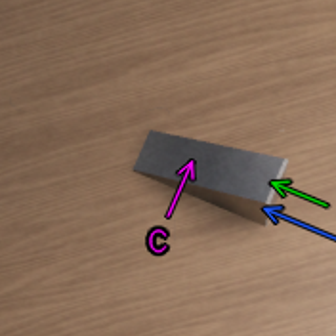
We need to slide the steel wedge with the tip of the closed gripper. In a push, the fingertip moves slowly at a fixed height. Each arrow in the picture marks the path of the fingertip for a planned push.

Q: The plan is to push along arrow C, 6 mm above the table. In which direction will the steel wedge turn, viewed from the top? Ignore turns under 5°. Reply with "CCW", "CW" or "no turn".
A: CW
